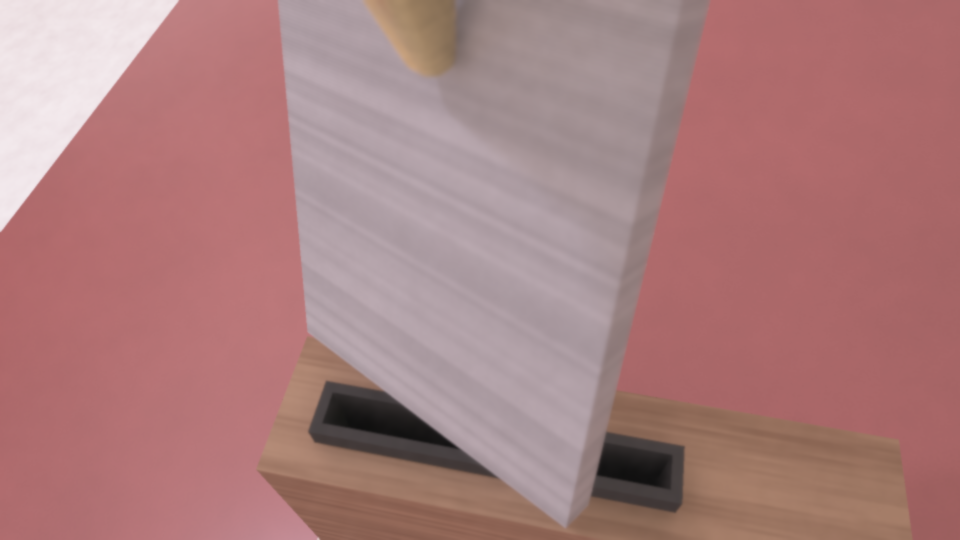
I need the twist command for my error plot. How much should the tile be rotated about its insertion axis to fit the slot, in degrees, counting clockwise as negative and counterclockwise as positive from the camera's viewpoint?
31.2°
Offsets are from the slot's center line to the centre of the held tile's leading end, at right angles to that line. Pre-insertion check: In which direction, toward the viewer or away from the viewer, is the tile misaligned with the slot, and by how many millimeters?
Away from the viewer, 3.9 mm
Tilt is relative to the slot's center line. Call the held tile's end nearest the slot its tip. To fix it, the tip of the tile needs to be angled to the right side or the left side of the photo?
It needs to be angled to the right side.
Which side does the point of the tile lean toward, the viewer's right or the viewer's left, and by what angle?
The viewer's left, 7.6°
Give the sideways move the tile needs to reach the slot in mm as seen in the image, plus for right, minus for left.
+9.8 mm
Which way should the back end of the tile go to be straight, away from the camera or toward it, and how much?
Toward the camera, 21.8 degrees.
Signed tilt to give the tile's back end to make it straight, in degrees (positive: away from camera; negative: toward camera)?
-21.8°
